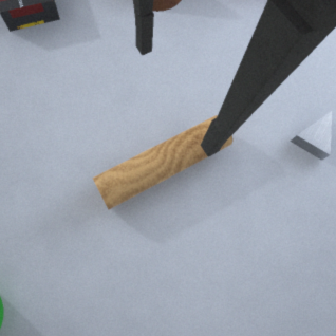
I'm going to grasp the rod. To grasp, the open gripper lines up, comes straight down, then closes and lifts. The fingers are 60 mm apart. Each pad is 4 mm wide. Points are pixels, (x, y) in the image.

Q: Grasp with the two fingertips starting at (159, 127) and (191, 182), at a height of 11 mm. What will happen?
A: It's held firmly, and lifts cleanly.
